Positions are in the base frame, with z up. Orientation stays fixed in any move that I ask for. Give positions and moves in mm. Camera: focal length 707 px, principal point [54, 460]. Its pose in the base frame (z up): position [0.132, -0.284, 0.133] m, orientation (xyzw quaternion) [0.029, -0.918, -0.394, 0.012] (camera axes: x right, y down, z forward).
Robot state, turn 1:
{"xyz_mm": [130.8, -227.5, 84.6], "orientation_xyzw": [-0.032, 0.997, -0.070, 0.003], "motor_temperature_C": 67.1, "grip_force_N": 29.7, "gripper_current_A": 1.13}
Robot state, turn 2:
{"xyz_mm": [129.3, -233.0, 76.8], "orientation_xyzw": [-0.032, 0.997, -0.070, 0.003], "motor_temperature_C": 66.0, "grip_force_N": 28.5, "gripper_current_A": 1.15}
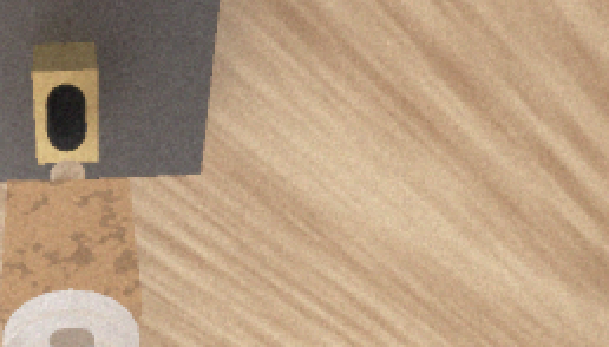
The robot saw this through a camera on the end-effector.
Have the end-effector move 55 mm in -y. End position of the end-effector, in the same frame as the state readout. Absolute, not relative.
[129.3, -288.0, 76.8]

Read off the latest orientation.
[-0.032, 0.997, -0.070, 0.003]

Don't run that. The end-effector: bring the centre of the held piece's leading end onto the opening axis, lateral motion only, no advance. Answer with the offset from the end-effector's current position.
[0.5, -5.0, 0.0]

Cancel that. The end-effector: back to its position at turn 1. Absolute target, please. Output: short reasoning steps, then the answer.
Now at [129.3, -233.0, 76.8]
Move by [1.5, 5.5, 7.8]
x: 129.3 + 1.5 = 130.8
y: -233.0 + 5.5 = -227.5
z: 76.8 + 7.8 = 84.6
Final answer: [130.8, -227.5, 84.6]
